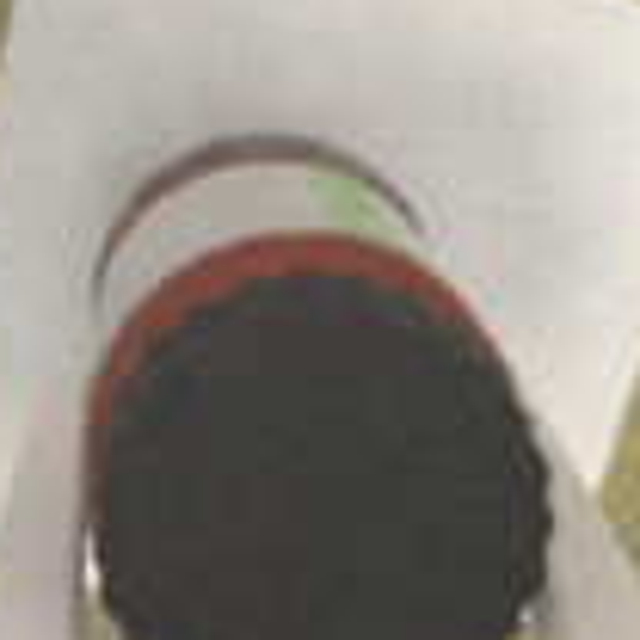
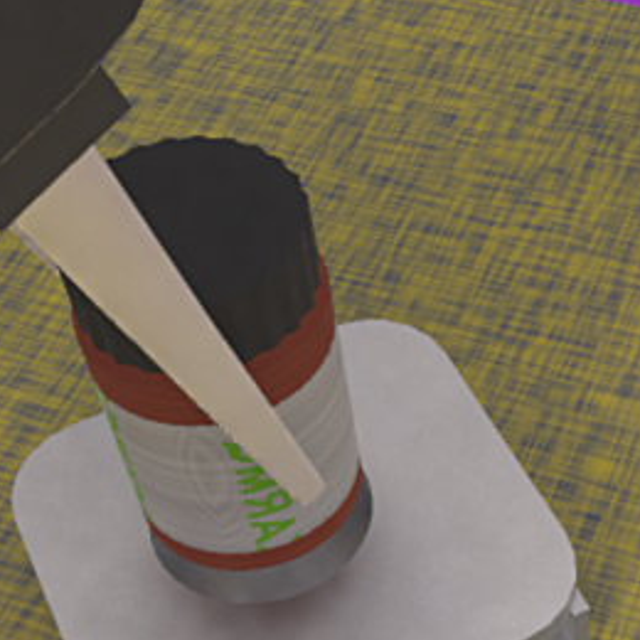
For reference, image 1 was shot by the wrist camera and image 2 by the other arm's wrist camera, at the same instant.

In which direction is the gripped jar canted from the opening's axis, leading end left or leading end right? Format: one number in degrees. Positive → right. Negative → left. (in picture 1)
0
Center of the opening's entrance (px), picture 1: (265, 304)
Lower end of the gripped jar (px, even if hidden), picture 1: (266, 318)
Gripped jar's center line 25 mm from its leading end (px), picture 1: (286, 393)
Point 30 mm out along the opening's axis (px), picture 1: (290, 390)
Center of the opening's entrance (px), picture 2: (261, 510)
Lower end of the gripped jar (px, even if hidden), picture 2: (253, 488)
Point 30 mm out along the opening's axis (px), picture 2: (228, 392)
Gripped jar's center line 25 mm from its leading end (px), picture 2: (226, 387)
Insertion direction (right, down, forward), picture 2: [0.03, 0.55, 0.83]
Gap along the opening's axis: 5.8 mm
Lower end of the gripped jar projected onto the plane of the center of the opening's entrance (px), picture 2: (259, 509)
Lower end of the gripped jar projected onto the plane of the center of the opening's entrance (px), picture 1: (262, 304)
